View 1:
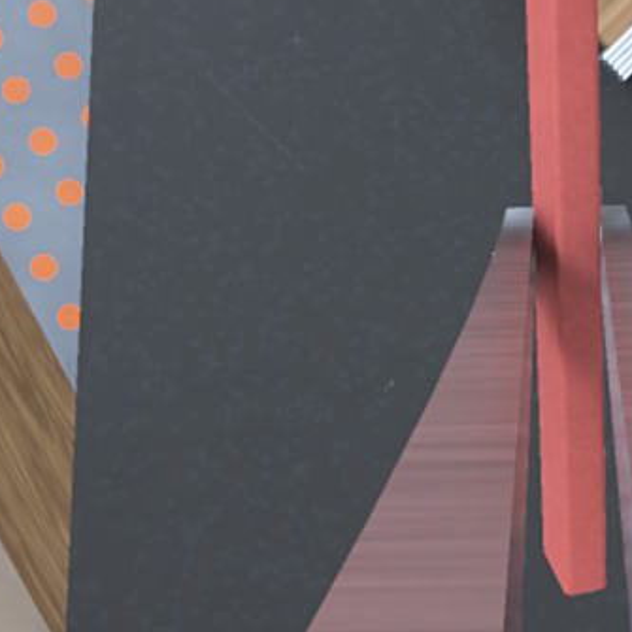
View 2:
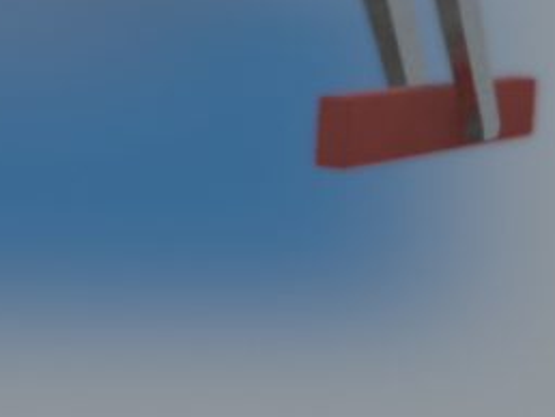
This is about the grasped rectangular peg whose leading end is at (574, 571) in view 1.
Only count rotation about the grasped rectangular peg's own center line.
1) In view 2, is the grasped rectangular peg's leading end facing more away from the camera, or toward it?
Toward
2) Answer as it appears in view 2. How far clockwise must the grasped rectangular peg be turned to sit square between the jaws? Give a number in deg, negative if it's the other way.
-17
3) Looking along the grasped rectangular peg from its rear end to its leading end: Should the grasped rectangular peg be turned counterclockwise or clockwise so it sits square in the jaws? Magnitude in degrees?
Clockwise, 17°
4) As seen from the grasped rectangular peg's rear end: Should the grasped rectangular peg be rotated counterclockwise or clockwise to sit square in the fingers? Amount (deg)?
Clockwise, 17°
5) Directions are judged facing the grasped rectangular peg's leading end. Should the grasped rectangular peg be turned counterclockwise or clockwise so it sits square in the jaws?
Counterclockwise
